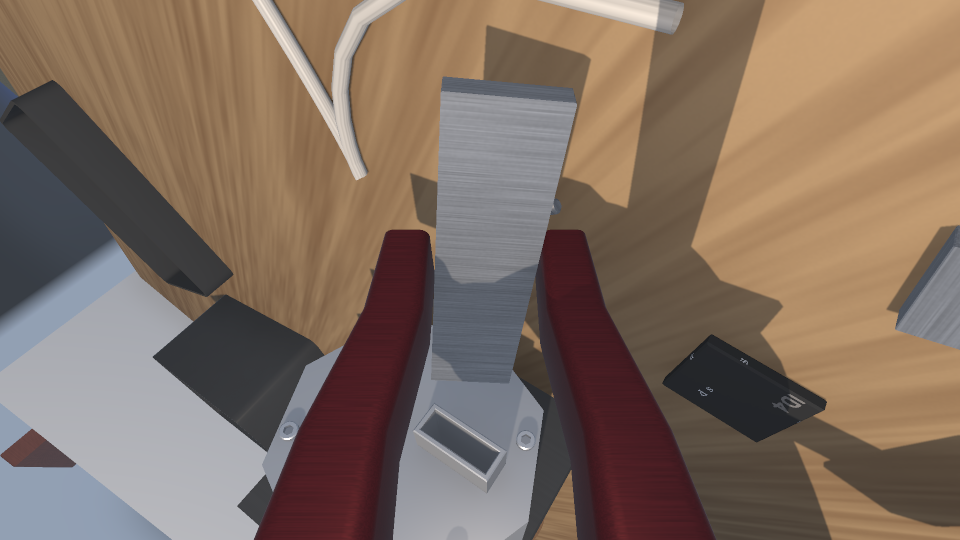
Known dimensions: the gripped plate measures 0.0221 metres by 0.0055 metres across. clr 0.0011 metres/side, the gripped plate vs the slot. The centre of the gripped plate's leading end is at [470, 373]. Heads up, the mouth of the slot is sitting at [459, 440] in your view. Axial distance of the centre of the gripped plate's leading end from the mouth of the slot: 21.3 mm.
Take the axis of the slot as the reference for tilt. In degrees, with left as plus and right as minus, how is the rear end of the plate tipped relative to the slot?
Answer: -6°

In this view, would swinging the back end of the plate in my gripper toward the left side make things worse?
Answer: No

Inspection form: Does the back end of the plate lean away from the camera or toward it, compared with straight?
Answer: The back end leans 7° away from the camera.

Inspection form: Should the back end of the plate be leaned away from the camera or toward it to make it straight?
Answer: The back end should be leaned 7° toward the camera.
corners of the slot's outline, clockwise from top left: [435, 409], [499, 451], [485, 473], [420, 428]

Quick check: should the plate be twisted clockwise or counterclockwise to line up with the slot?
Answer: clockwise

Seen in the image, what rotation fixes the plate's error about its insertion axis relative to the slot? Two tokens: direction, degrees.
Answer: clockwise 34
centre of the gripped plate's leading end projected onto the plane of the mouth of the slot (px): [471, 402]

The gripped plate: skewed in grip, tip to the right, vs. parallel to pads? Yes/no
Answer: no

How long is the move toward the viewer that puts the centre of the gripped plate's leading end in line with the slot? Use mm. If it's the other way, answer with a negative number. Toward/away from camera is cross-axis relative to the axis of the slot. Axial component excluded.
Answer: 12

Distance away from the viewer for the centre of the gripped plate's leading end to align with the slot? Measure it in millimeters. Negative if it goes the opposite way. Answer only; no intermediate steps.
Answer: -12
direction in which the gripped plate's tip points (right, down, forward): [-0.10, 0.68, 0.73]
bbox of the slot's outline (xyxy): [420, 409, 499, 473]
